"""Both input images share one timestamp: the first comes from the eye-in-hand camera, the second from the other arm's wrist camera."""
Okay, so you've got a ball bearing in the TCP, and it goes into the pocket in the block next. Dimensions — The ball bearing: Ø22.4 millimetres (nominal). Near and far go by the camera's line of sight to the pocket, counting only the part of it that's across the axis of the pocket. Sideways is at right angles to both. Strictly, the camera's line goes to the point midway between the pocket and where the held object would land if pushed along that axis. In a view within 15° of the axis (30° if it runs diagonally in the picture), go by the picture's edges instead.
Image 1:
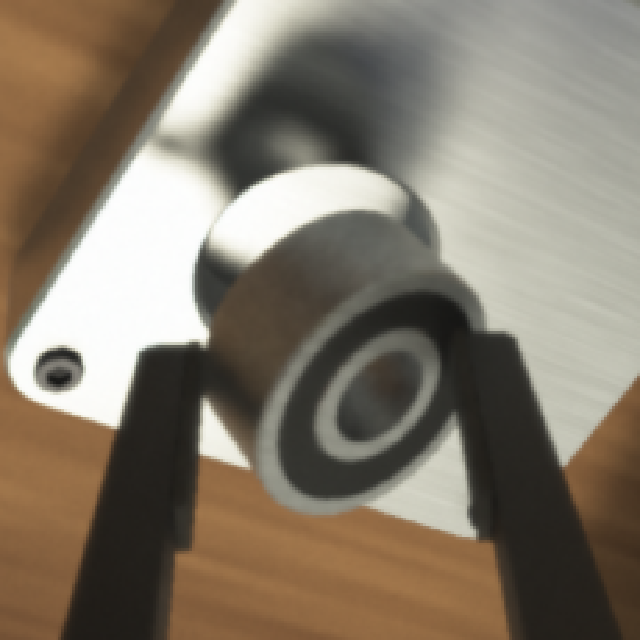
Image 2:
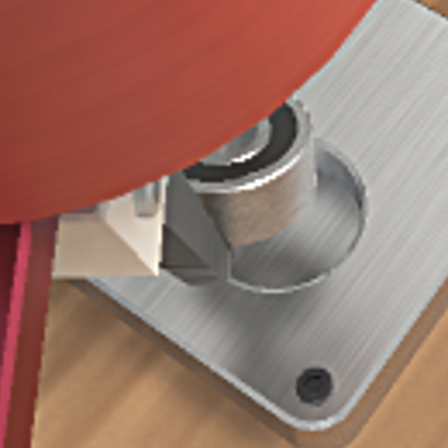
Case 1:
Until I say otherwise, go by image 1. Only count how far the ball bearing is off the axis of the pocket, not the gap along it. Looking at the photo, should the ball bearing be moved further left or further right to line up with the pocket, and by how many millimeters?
Further right, 1.4 mm
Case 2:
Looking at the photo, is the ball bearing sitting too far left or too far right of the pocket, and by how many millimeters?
Too far left, 1.4 mm
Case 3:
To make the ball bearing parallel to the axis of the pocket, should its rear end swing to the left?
Yes
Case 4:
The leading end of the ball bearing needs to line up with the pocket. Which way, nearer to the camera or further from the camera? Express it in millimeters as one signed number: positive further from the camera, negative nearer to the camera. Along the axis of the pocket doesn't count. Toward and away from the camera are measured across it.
+5.0
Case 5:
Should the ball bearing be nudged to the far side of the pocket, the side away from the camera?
Yes
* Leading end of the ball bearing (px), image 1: (317, 325)
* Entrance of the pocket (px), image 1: (318, 272)
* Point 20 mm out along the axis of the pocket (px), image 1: (365, 436)
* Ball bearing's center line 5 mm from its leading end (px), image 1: (349, 361)
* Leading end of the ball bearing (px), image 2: (232, 186)
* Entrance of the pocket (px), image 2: (279, 209)
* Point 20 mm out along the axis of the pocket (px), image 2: (261, 142)
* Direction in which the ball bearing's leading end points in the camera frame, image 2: [0.02, 0.83, 0.56]
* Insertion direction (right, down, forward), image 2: [0.01, 0.57, 0.82]
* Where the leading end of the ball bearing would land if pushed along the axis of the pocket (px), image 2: (245, 224)
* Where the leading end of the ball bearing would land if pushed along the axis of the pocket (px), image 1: (293, 236)
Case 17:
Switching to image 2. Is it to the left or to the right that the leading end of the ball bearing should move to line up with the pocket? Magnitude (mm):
Right, 5.2 mm
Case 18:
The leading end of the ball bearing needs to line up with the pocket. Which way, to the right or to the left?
Right
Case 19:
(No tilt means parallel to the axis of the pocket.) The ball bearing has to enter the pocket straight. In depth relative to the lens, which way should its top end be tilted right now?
Toward the lens
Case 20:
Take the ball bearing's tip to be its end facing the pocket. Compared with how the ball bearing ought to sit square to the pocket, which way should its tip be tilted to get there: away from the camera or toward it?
Away from the camera
